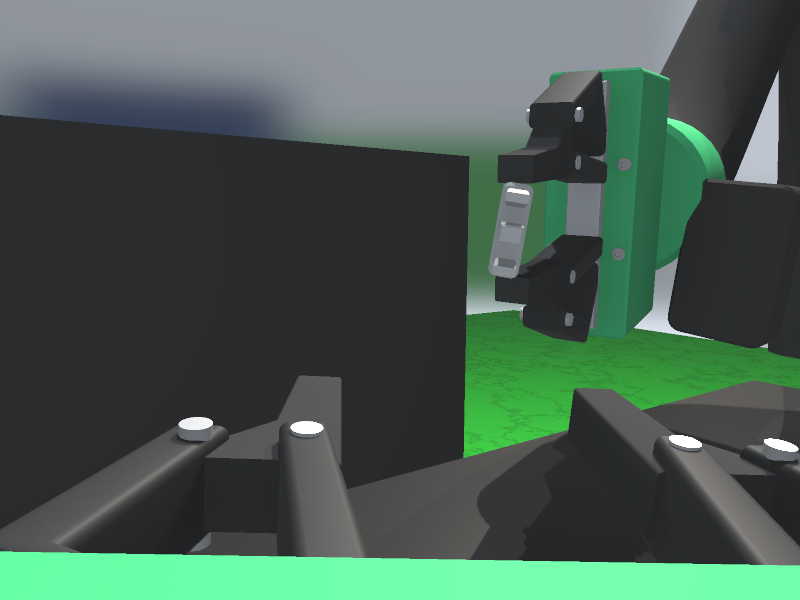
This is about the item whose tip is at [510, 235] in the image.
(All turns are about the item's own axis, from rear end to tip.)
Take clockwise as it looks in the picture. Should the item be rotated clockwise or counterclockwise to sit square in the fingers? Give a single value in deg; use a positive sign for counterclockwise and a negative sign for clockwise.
9
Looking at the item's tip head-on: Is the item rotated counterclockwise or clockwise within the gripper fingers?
clockwise
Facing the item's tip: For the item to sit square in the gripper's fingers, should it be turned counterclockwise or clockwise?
counterclockwise
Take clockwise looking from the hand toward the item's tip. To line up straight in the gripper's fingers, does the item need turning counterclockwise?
no
